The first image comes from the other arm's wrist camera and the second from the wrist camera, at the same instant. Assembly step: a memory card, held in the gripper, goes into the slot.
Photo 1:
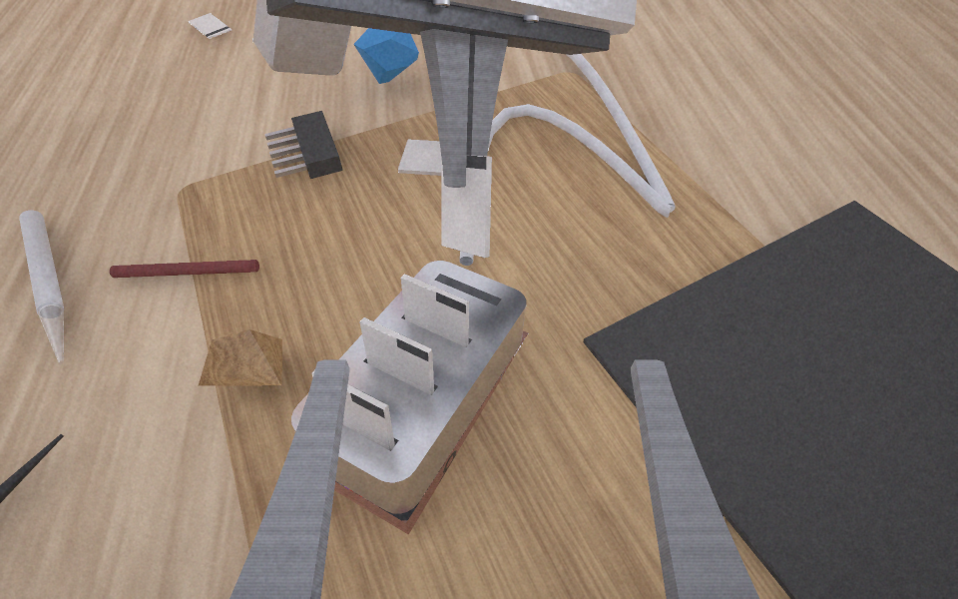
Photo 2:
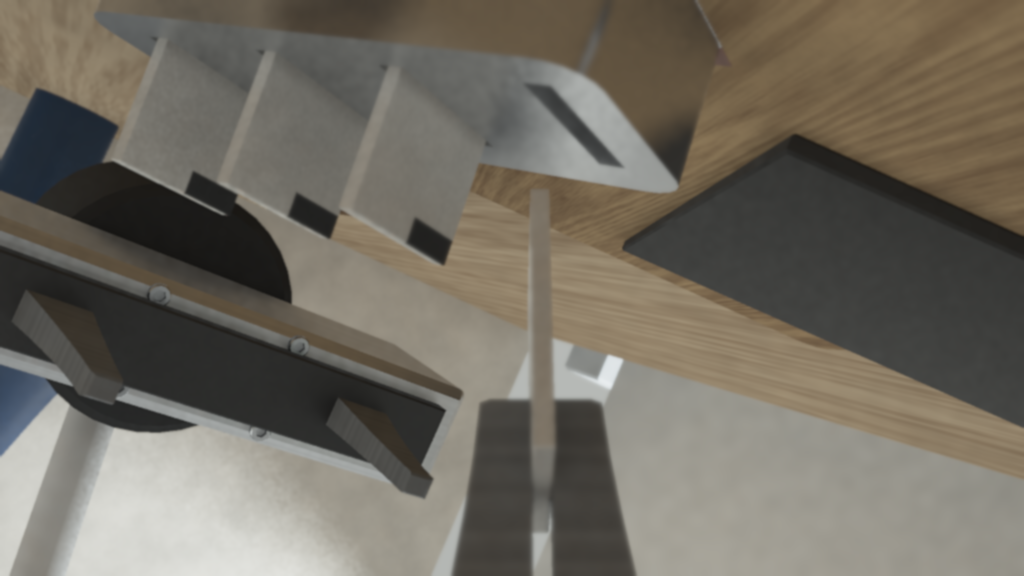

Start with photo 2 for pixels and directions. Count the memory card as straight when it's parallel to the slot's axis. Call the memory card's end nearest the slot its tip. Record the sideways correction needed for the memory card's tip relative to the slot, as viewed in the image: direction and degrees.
Right, 15°
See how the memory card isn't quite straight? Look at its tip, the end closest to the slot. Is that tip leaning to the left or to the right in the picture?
Left
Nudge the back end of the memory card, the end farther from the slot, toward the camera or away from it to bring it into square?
Away from it
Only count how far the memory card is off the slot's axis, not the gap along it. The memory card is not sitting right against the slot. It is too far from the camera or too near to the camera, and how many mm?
Too near to the camera, by 2.1 mm.
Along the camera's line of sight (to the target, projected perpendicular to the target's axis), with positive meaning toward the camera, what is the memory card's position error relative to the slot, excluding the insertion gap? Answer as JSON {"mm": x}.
{"mm": 2.1}
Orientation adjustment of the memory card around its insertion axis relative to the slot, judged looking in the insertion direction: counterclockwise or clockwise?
counterclockwise
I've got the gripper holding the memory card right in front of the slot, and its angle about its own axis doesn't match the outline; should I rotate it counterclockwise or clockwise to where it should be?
Rotate it 23° counterclockwise.
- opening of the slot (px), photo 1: x=467, y=289
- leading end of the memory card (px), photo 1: x=464, y=251
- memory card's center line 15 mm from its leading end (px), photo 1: x=465, y=207
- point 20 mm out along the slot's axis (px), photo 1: x=468, y=247
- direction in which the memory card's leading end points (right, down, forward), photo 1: [-0.02, 0.96, 0.29]
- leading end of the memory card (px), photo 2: x=537, y=249
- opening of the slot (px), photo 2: x=577, y=128
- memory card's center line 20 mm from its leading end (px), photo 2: x=539, y=393
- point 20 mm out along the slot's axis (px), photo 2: x=530, y=275
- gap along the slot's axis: 16.9 mm
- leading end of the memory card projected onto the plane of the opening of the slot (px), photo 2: x=578, y=123
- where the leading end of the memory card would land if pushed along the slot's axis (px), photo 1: x=464, y=285
